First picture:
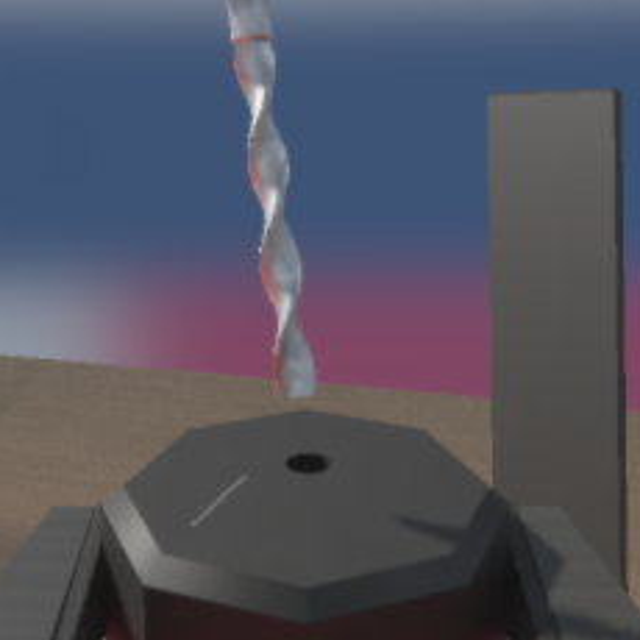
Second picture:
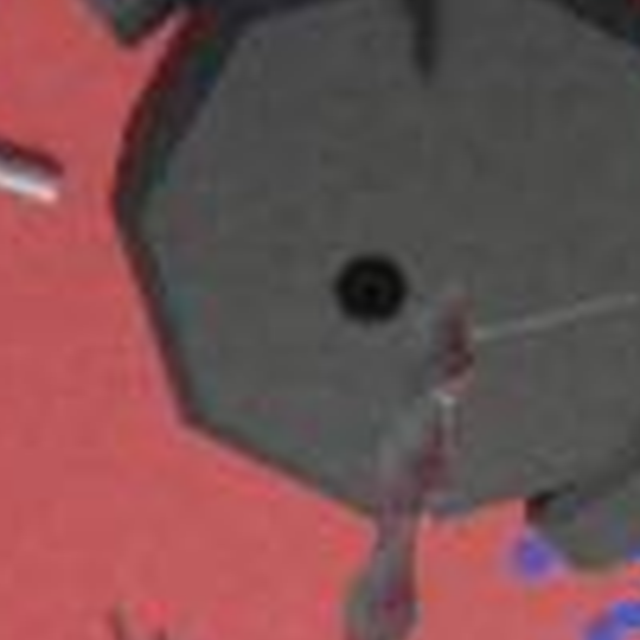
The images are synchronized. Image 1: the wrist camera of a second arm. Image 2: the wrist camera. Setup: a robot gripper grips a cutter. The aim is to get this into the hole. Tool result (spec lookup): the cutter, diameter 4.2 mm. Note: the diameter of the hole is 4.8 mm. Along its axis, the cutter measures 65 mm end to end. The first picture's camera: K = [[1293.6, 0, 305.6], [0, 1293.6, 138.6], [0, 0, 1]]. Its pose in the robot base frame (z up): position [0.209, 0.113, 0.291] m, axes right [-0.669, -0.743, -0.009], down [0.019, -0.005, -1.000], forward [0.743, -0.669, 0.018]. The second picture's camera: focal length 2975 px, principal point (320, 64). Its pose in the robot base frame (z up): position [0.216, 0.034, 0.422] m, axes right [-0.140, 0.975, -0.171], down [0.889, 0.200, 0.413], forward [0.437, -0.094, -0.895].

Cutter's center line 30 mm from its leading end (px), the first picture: (259, 99)
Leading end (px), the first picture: (297, 396)
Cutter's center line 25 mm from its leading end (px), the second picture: (385, 602)
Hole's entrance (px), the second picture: (371, 289)
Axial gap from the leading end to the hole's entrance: 9.6 mm
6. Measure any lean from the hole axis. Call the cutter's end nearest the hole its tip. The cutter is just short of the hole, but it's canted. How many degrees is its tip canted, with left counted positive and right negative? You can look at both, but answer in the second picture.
-12°
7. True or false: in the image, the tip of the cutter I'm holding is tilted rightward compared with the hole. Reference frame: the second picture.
True
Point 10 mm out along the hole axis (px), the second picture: (375, 346)
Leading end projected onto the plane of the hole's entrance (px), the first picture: (297, 485)
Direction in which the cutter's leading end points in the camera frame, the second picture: [0.17, -0.55, 0.82]
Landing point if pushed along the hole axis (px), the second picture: (442, 255)
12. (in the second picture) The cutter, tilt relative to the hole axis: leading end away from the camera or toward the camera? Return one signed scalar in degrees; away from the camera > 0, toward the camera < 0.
-17
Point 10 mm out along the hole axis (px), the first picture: (308, 373)
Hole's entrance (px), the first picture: (308, 463)
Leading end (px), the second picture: (450, 309)
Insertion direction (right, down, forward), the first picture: [0.00, 0.98, 0.22]
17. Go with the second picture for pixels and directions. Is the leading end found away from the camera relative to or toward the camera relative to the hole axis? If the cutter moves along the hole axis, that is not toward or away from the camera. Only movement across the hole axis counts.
Toward
